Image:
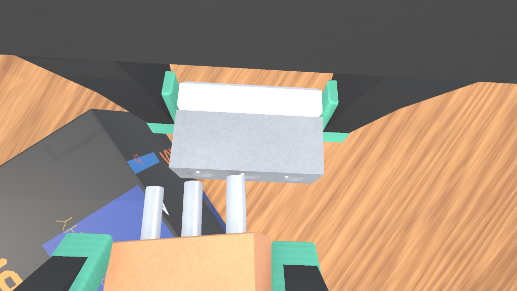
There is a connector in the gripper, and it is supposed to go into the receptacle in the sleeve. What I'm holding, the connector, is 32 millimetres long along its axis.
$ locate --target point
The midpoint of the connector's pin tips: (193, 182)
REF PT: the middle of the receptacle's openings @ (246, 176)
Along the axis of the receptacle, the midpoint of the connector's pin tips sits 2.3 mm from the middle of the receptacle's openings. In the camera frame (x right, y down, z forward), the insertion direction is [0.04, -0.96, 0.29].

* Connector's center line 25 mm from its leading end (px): (188, 288)
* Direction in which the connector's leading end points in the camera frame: [-0.04, -0.93, 0.37]
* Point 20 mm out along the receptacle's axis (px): (242, 256)
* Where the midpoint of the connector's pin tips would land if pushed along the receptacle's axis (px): (194, 174)
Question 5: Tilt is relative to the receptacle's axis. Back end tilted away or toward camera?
toward
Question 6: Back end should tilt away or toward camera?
away
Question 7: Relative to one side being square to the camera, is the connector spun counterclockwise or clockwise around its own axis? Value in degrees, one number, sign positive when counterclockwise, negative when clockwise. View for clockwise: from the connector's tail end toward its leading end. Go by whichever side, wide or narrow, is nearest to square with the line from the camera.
31
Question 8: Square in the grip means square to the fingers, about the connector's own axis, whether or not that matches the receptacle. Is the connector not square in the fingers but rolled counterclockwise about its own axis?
Yes
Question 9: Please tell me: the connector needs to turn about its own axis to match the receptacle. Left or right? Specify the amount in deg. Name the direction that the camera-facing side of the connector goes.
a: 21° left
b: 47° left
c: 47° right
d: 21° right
d
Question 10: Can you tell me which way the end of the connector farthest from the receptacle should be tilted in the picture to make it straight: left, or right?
Left
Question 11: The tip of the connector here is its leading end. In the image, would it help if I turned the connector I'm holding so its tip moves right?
Yes
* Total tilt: 7°
